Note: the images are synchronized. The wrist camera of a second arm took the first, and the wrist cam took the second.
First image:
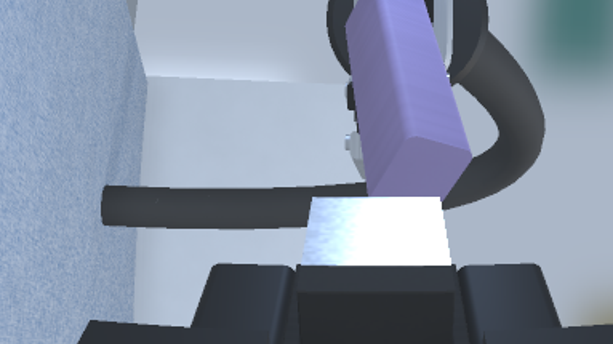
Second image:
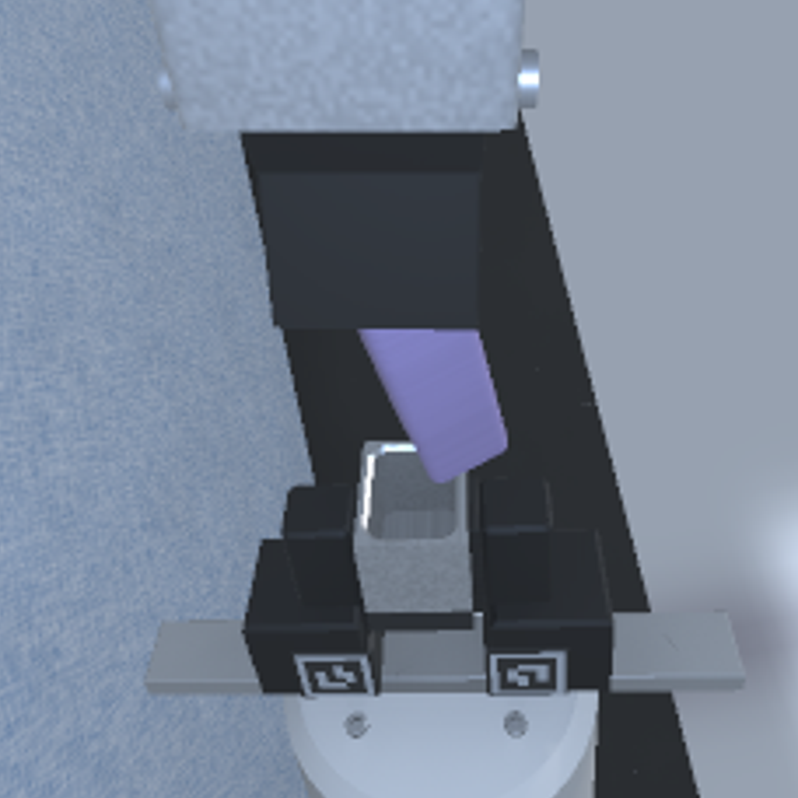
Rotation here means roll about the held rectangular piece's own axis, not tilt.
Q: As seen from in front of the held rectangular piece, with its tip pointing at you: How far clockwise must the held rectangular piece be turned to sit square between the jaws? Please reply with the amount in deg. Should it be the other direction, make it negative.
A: -20.7

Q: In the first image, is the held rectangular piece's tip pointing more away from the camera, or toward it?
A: Toward

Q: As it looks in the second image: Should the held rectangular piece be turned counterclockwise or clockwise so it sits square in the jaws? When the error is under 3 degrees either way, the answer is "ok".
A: Clockwise

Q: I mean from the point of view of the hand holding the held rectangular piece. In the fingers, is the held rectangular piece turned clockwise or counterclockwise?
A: Counterclockwise
